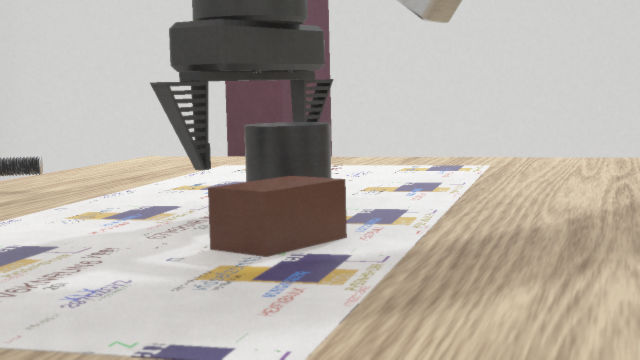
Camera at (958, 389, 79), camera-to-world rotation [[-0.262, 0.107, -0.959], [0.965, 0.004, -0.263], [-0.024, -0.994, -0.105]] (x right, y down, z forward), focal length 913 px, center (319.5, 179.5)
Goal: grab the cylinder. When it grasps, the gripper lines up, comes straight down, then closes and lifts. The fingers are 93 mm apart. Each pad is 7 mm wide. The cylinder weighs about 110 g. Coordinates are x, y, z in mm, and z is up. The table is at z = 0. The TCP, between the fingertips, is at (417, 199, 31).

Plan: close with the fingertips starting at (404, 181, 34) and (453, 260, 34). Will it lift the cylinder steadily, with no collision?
Yes.

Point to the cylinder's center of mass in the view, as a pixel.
(288, 168)
